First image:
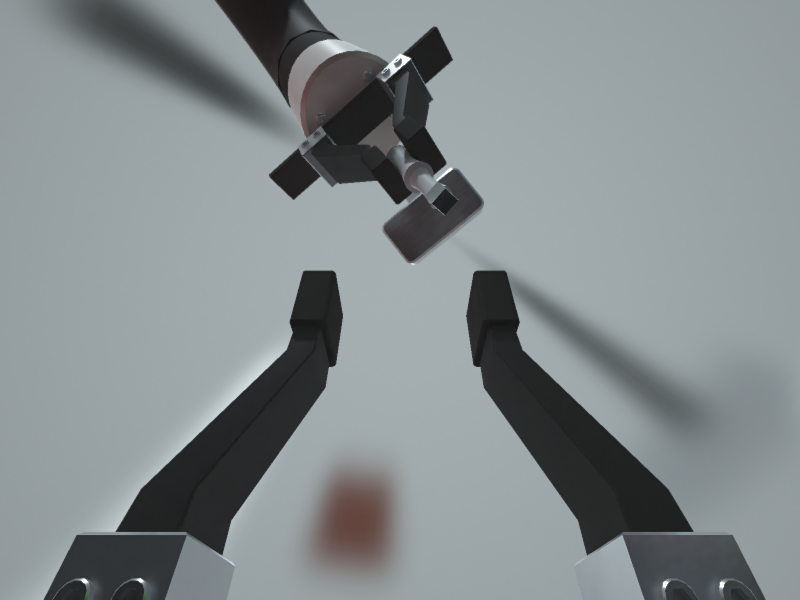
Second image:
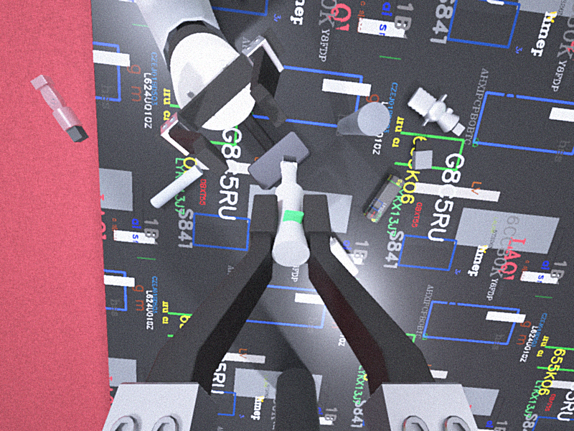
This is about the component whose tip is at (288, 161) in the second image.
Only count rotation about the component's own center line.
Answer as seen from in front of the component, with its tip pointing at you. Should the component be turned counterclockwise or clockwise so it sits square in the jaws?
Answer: Clockwise
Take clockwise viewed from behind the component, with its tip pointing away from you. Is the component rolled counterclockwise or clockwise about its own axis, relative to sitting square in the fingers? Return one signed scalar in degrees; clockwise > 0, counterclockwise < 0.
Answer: 11
